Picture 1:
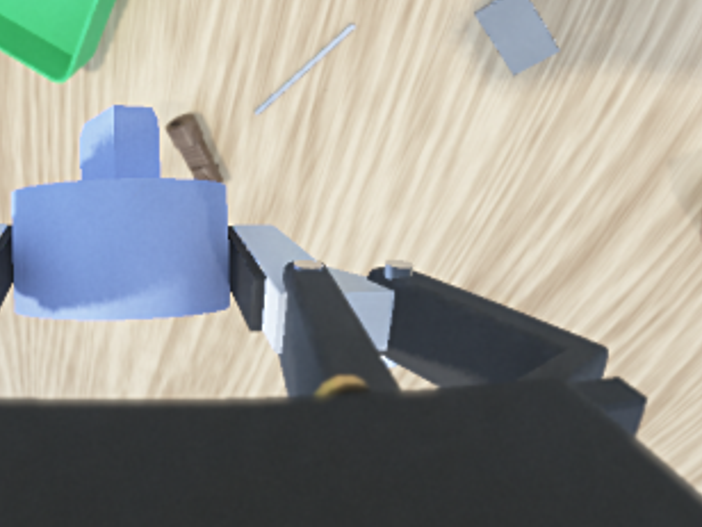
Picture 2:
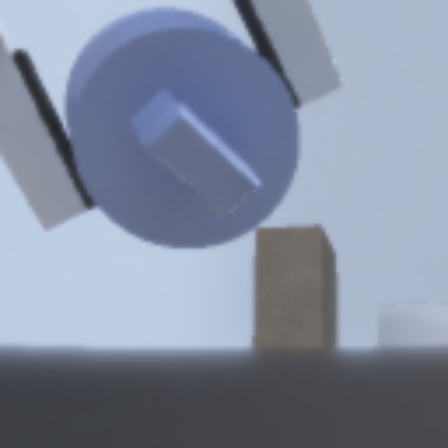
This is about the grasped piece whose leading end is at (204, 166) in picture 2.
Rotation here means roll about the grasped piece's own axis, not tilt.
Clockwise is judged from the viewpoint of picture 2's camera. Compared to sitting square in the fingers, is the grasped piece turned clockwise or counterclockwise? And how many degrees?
counterclockwise, 19.9°
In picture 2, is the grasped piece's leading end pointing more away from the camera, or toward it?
toward
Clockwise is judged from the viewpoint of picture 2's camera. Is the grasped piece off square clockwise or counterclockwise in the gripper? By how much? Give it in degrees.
counterclockwise, 19.9°
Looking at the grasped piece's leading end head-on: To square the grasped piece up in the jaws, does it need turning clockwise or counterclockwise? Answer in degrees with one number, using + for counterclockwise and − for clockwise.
-19.9
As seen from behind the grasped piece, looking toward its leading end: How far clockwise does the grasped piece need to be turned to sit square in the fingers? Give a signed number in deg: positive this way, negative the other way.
-19.9
